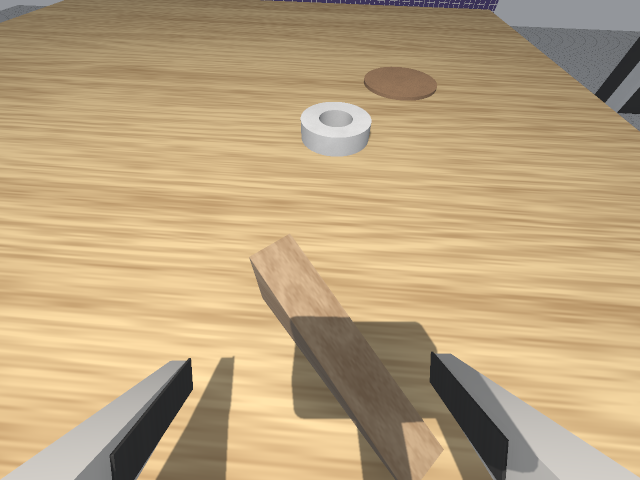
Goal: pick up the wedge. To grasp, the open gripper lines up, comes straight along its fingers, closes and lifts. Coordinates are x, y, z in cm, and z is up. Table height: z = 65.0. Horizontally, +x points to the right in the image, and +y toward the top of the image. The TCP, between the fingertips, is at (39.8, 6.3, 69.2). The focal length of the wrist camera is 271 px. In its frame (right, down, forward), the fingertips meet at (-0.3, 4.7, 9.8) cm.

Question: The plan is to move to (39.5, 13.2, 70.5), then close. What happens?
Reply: The fingers miss it, and close on air.

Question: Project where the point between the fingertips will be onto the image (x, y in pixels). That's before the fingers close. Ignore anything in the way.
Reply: (308, 207)
